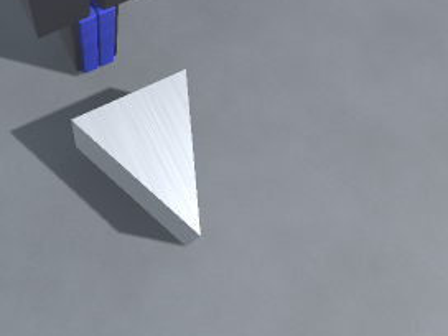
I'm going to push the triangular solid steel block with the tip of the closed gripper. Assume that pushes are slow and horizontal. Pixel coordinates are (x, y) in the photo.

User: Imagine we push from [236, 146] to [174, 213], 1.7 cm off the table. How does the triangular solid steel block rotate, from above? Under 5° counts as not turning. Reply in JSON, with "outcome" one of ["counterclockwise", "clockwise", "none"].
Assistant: {"outcome": "clockwise"}
